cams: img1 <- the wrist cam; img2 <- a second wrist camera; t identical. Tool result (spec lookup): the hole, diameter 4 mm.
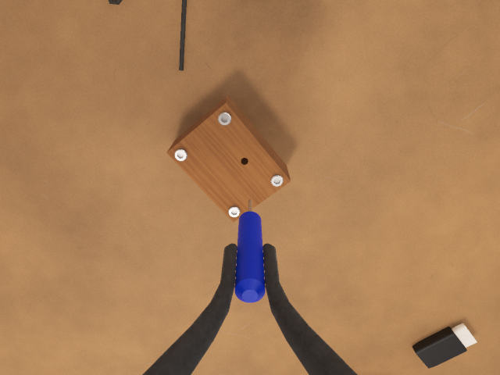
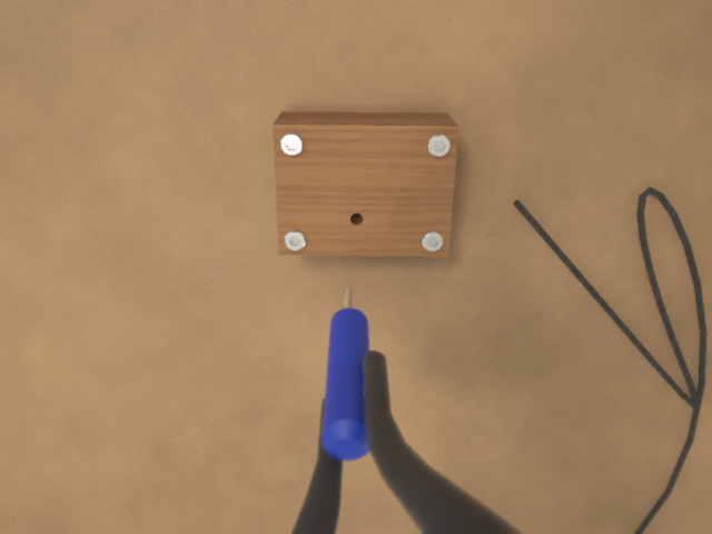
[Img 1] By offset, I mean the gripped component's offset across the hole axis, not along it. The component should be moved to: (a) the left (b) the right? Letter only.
a
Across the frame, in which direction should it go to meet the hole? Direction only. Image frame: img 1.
left
